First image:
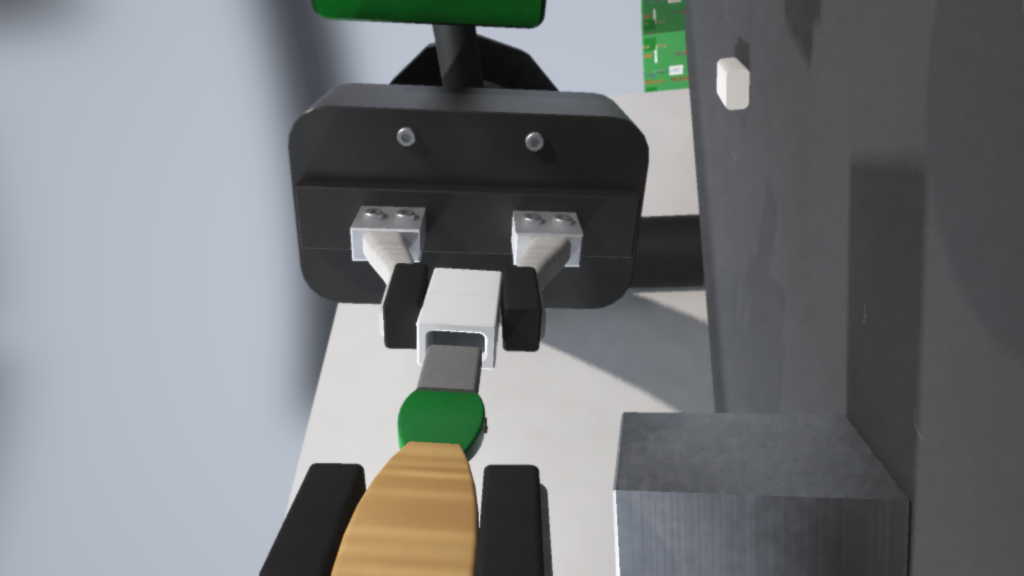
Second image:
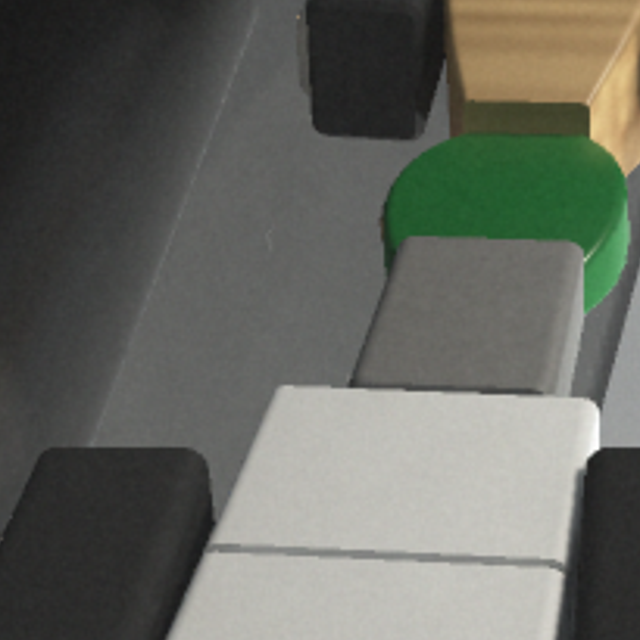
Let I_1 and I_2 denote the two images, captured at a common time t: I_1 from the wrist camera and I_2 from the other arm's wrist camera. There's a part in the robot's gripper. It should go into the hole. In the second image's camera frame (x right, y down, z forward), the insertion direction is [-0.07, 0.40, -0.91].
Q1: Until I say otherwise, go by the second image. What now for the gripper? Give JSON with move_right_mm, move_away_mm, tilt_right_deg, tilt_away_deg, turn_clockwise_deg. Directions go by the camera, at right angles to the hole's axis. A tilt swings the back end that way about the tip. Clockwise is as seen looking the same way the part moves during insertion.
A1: {"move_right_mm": 0.1, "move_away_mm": -0.1, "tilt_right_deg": 0, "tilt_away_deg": 0, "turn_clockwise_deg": 0}
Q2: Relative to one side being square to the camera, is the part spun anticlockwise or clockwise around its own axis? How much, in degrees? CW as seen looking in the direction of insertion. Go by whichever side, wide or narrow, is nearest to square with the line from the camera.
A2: 15° clockwise
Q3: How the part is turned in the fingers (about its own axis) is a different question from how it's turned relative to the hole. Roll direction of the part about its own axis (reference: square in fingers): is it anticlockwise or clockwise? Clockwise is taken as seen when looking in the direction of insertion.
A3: Clockwise
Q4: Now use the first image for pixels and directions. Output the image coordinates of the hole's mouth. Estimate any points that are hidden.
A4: [456, 346]
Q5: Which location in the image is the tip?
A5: [454, 357]
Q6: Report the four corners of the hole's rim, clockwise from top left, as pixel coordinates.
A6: [427, 331], [485, 334], [484, 360], [427, 357]
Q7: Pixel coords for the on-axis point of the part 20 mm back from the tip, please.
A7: [441, 426]
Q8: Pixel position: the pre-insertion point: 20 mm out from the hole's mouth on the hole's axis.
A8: [442, 411]
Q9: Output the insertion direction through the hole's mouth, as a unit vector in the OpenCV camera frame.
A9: [0.04, -0.44, 0.90]
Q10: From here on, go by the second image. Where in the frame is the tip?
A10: [451, 428]
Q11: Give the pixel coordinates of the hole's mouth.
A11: [440, 476]
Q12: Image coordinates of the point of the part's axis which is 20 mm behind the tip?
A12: [509, 216]
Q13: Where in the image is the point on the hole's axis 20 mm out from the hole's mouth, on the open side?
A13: [504, 250]
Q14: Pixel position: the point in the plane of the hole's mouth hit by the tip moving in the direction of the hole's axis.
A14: [437, 477]
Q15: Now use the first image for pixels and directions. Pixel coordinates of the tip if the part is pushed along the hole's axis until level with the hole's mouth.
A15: [456, 346]
